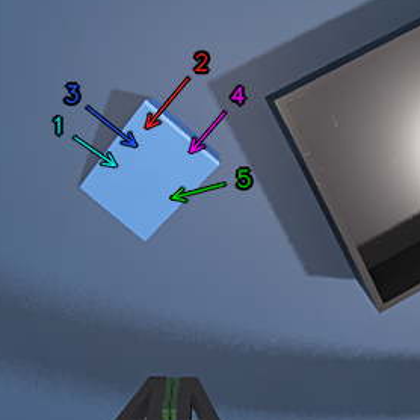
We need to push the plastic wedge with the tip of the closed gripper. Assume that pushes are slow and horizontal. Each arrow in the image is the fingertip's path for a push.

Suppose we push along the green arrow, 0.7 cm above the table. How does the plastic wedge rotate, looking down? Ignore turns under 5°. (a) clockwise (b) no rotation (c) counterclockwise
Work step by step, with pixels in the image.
The push goes from (224, 184) to (172, 197).
In the image, it goes mostly left.
The center of mass is at (157, 160).
The push's line passes below the center of mass.
Pushing left, below the center of mass, turns it clockwise.
Answer: a
